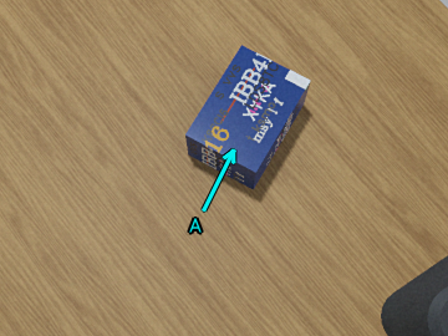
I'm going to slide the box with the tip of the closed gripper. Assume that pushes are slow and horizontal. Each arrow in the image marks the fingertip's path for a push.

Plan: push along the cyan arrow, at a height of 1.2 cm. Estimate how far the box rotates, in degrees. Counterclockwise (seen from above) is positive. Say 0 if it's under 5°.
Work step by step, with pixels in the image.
The push goes from (204, 209) to (233, 150).
In the image, it goes mostly up.
The center of mass is at (247, 118).
The push's line passes through the center of mass.
Pushing up, through the center of mass, slides it with almost no turn.
Answer: 0
